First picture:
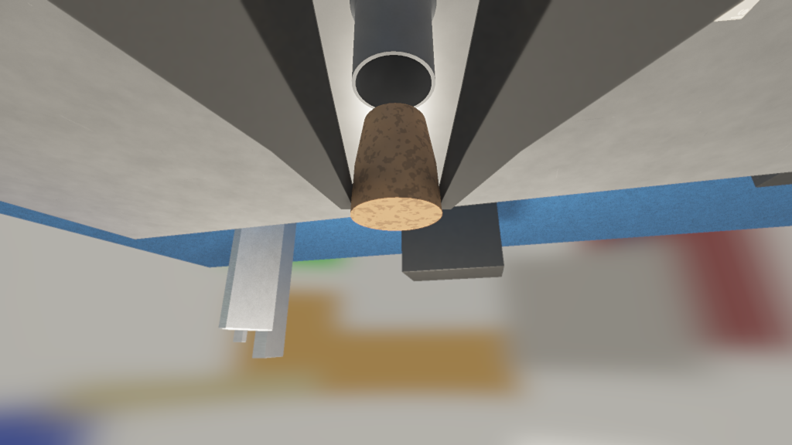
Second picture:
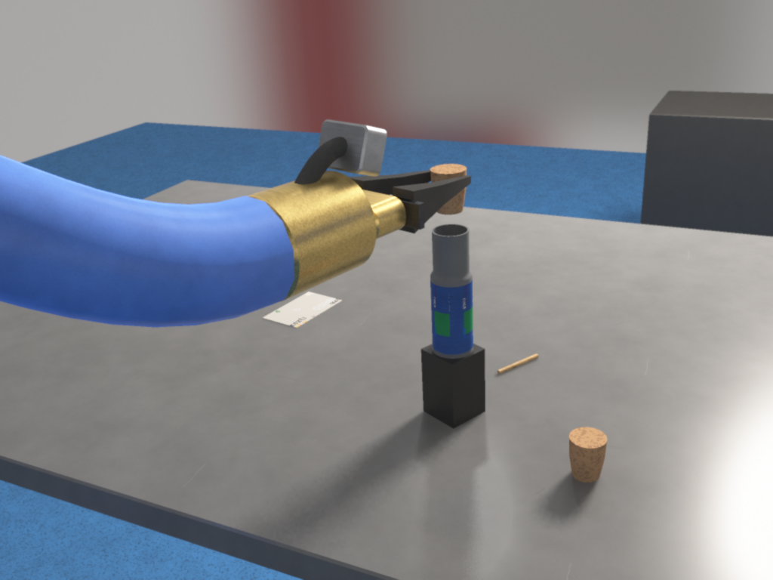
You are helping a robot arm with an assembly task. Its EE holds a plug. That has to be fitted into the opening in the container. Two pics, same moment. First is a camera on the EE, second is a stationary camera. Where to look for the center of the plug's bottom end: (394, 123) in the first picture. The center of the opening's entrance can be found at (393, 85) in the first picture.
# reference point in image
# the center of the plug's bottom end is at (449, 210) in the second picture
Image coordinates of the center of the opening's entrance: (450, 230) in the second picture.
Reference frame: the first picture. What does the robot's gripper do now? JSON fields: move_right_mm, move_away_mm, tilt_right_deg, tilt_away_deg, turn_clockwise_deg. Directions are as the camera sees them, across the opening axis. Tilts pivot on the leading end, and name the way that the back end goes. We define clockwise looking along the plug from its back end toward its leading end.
{"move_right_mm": -0.4, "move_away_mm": 0.0, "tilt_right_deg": 0, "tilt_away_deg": 0, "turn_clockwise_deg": 0}
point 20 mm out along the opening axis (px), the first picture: (393, 130)
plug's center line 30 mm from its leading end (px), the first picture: (396, 199)
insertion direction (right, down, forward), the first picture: [-0.01, -0.94, 0.34]
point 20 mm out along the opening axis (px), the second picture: (449, 207)
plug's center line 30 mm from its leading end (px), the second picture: (448, 175)
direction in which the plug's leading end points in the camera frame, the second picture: [0.06, 0.91, 0.41]
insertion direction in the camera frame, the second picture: [0.05, 0.91, 0.41]
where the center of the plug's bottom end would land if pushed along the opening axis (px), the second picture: (449, 229)
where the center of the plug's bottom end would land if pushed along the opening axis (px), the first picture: (394, 85)
